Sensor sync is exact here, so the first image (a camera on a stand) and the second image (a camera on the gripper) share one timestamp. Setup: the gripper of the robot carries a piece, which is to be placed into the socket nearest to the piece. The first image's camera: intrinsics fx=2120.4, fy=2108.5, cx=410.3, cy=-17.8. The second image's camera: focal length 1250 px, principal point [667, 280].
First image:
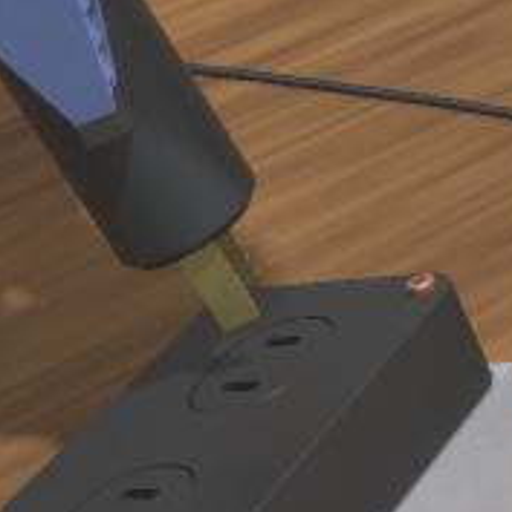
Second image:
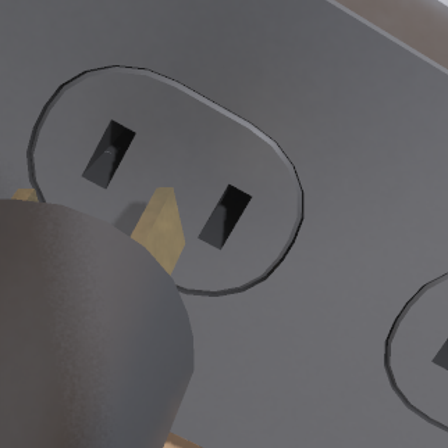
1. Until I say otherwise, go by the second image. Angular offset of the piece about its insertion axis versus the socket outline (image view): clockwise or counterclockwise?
counterclockwise

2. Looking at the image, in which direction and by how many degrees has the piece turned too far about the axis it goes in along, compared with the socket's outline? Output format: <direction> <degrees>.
counterclockwise 33

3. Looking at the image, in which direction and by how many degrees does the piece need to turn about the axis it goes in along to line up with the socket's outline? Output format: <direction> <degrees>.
clockwise 33

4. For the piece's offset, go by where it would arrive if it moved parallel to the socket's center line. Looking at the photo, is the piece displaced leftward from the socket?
Yes

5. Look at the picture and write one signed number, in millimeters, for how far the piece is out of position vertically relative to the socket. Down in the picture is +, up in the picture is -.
-1 mm

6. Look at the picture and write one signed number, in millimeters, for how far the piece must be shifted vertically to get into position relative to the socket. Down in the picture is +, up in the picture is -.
+1 mm

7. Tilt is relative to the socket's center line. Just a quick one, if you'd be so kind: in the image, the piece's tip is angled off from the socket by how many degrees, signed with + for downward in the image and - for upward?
-7°
